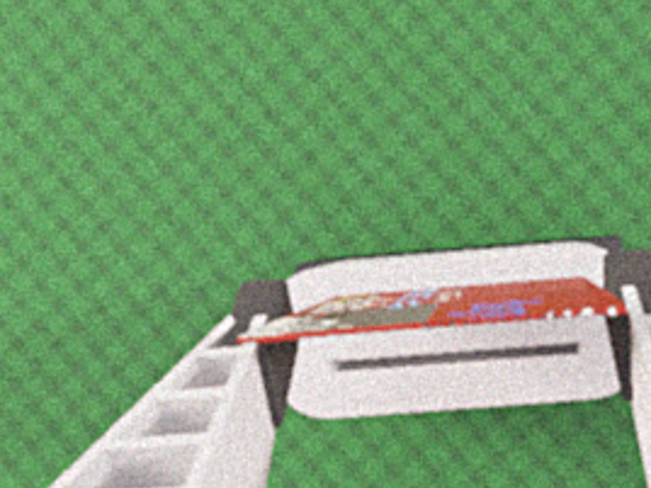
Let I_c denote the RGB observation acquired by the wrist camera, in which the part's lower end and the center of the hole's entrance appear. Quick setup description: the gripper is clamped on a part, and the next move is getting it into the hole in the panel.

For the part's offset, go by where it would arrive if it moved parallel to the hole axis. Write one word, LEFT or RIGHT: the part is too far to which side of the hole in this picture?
RIGHT
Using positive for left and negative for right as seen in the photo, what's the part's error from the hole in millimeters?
-1.6 mm
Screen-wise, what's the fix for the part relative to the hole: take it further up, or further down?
Take it further down on the screen.
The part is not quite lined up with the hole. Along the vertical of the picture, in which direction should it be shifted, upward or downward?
Downward
